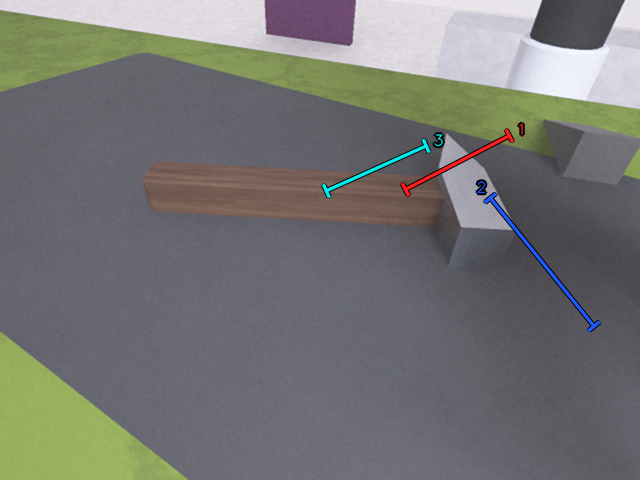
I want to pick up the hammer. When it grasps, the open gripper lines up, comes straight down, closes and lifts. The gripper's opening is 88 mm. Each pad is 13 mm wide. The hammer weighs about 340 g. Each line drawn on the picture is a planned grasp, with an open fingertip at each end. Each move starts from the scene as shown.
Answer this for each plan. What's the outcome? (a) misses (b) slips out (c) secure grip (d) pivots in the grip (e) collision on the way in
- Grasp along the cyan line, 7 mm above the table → e
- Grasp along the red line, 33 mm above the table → a
